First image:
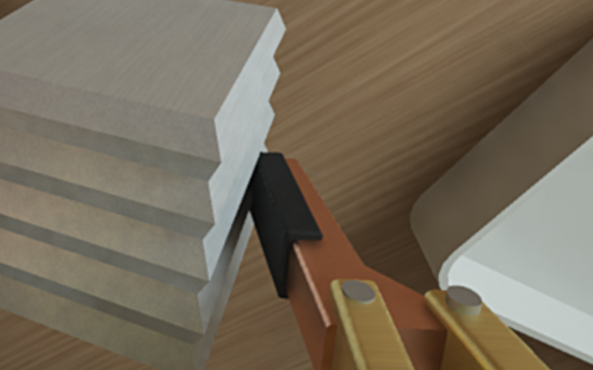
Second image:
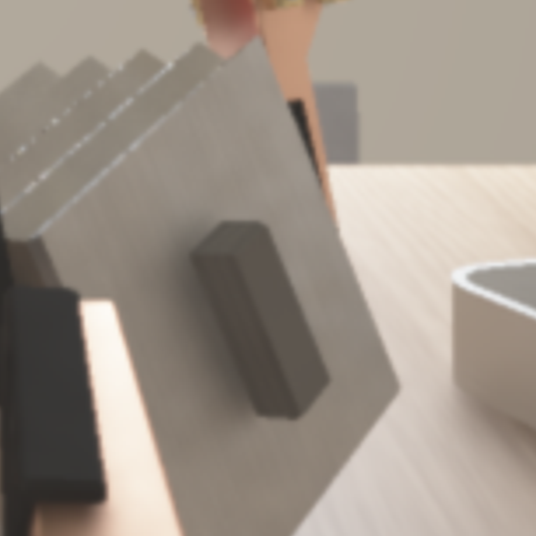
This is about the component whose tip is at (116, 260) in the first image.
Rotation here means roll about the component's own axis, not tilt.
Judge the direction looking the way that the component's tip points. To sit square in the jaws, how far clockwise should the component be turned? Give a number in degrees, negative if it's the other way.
-22
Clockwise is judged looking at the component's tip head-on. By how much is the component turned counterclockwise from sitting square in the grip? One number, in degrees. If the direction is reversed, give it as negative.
22
